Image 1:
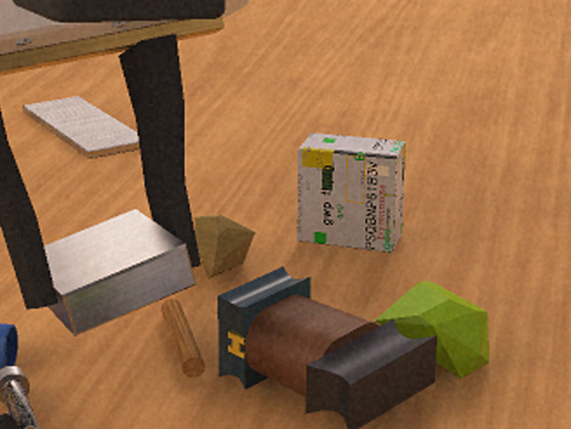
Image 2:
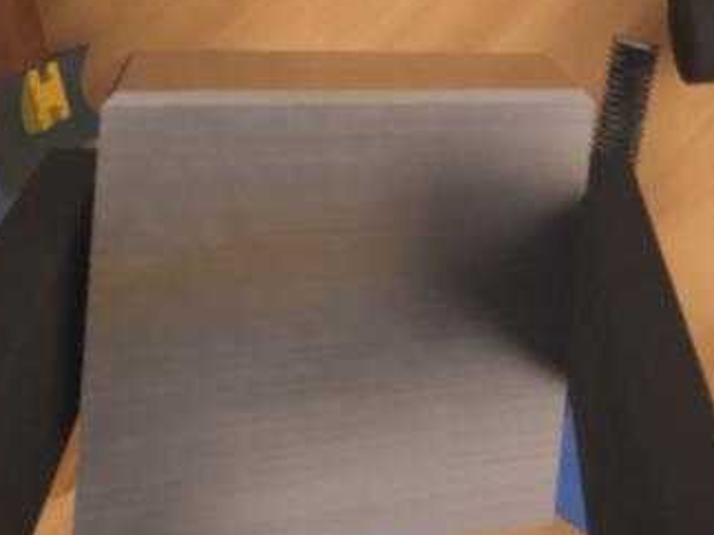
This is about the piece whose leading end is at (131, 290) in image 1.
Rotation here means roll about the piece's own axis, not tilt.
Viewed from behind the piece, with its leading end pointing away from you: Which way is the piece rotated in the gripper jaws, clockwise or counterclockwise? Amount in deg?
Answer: clockwise, 9°
